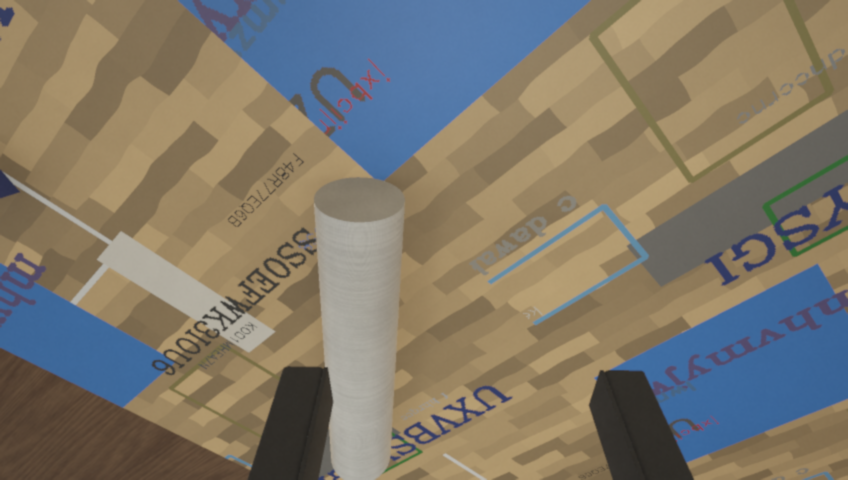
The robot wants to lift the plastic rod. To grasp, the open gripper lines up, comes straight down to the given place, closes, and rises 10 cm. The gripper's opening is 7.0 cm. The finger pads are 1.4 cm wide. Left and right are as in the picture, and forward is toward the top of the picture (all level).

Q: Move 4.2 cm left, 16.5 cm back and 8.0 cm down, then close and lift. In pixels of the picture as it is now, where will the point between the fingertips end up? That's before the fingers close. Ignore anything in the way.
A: (372, 454)

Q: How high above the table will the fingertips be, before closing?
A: 1.6 cm

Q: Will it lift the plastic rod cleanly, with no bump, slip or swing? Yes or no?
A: Yes

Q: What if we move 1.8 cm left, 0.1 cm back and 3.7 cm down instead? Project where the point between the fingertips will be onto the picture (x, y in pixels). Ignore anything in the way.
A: (400, 296)

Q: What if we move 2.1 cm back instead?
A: (458, 432)

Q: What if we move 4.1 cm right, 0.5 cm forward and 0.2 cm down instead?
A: (619, 367)

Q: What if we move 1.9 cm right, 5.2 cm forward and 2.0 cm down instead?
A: (545, 175)
